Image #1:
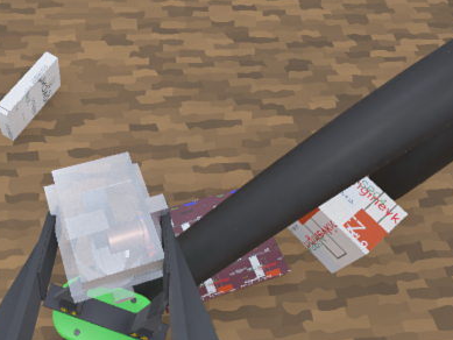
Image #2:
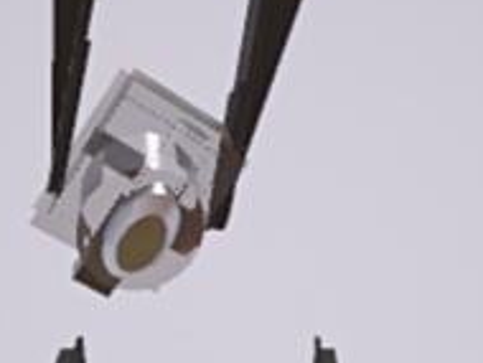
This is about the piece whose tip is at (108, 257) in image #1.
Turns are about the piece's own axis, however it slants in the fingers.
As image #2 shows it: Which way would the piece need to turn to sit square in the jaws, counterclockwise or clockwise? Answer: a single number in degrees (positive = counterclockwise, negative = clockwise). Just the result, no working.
17.6
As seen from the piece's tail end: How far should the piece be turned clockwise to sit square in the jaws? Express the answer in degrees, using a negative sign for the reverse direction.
17.6
